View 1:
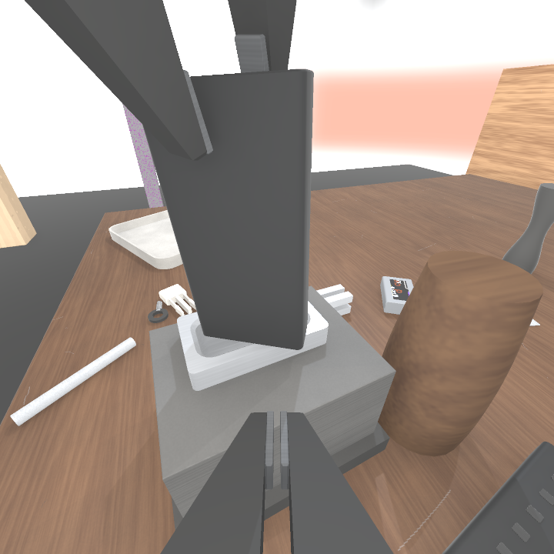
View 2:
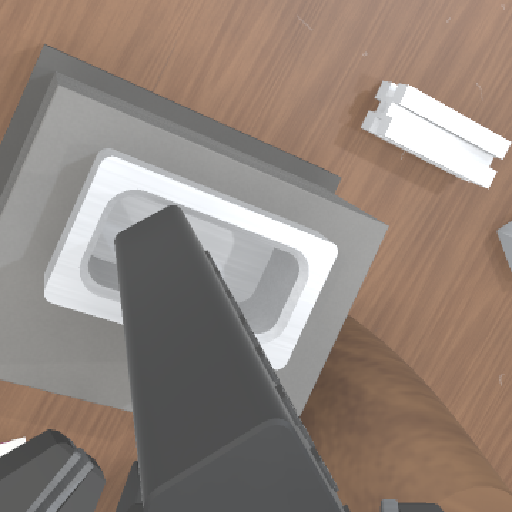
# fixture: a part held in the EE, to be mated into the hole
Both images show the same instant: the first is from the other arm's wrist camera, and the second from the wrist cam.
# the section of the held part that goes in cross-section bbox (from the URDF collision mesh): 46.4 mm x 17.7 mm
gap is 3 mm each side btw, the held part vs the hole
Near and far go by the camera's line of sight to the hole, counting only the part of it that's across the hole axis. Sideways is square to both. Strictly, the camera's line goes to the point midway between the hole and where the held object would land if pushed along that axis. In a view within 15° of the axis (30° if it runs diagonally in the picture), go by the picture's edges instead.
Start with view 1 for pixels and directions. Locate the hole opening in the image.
[251, 321]

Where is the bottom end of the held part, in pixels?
[255, 329]

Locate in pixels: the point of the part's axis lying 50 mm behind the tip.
[242, 230]

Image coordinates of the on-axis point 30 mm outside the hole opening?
[248, 269]

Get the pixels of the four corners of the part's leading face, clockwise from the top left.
[217, 311], [307, 322], [301, 350], [202, 335]

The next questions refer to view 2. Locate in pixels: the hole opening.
[201, 271]

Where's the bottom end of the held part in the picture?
[189, 297]

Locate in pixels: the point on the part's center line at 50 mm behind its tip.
[228, 402]

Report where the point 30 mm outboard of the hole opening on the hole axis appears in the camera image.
[232, 320]

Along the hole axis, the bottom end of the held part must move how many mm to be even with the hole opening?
1 mm

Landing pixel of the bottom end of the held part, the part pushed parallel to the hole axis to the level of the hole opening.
[188, 295]

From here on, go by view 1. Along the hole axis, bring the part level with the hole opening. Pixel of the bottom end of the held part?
[255, 331]

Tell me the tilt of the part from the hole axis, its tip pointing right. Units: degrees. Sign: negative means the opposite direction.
+3

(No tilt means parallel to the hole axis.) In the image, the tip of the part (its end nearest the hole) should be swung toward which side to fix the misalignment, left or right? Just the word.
left

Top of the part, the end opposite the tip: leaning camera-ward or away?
Camera-ward

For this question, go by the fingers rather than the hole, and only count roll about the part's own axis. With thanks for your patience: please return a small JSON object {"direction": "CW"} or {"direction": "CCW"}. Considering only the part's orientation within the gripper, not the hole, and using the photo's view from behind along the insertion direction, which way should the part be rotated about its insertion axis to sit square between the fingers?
{"direction": "CW"}

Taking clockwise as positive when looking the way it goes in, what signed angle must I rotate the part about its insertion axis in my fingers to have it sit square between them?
26°

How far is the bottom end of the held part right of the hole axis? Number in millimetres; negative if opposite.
+2

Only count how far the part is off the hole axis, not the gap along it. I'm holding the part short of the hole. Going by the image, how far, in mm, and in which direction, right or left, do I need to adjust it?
2 mm, left

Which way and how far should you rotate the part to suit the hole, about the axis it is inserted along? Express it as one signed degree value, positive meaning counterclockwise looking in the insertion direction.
+38°

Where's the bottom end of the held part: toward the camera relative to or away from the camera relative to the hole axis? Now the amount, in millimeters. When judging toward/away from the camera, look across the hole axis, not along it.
toward, 7 mm

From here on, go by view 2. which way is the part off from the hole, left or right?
left
